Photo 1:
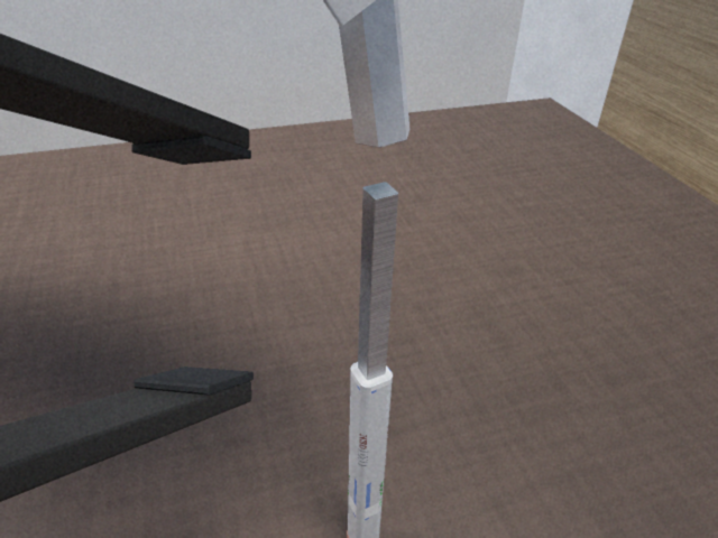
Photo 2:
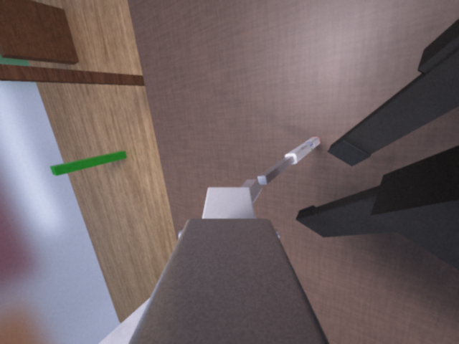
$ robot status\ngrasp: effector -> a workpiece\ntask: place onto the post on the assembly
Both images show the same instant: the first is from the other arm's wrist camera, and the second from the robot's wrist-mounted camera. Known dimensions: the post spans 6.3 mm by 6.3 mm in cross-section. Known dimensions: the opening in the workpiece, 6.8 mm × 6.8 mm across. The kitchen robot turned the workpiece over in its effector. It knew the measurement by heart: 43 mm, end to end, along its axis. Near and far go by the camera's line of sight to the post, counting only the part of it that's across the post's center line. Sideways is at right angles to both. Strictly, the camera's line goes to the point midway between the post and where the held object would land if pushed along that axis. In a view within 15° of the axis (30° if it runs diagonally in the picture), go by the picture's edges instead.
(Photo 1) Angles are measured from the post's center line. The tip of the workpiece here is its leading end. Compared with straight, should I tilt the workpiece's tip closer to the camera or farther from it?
Farther from the camera.
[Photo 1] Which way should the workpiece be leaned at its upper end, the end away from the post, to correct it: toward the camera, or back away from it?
Toward the camera
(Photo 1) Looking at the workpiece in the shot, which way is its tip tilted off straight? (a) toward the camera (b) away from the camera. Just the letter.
a
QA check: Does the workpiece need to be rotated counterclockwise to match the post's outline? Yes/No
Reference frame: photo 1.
Yes
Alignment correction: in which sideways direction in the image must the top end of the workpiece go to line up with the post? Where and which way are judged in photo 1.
Right
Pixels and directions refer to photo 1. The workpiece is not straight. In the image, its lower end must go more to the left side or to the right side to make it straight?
left
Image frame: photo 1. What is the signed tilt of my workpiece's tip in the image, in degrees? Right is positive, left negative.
9°
